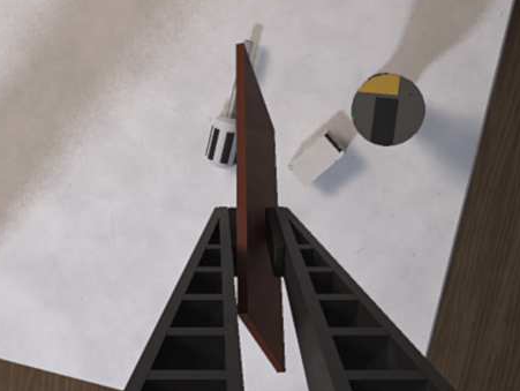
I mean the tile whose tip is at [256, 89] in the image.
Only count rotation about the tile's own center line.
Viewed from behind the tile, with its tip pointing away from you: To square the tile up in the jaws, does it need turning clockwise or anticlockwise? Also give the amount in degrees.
clockwise, 17°

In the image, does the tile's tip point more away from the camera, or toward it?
away

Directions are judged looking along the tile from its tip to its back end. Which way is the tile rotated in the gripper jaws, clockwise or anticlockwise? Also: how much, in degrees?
clockwise, 17°

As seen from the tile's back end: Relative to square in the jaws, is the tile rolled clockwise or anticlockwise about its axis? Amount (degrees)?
anticlockwise, 17°
